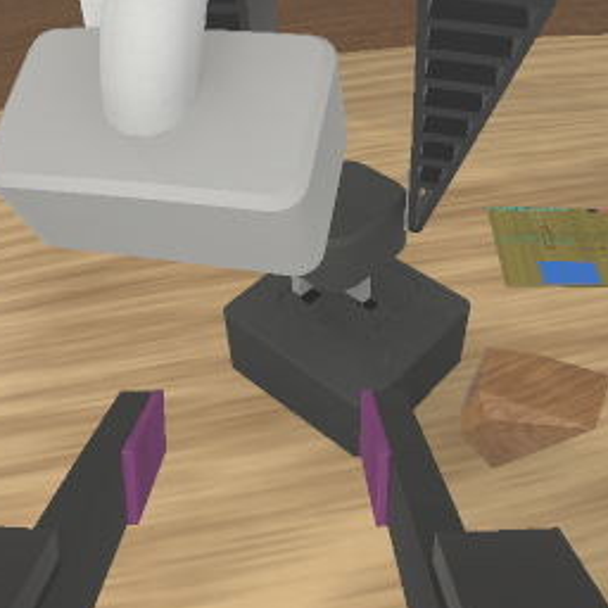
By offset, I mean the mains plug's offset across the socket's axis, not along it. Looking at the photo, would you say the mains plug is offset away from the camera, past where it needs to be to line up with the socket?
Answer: No
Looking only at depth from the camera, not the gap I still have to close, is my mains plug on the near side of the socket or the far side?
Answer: It's on the near side.
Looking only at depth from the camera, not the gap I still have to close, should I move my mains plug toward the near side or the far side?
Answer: Toward the far side.
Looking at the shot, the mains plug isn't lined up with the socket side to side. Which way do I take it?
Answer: Right
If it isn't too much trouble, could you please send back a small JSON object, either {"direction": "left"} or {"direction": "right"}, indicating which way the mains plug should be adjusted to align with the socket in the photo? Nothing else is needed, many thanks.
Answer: {"direction": "right"}
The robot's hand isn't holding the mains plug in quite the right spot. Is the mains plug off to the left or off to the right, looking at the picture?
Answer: It's off to the left.
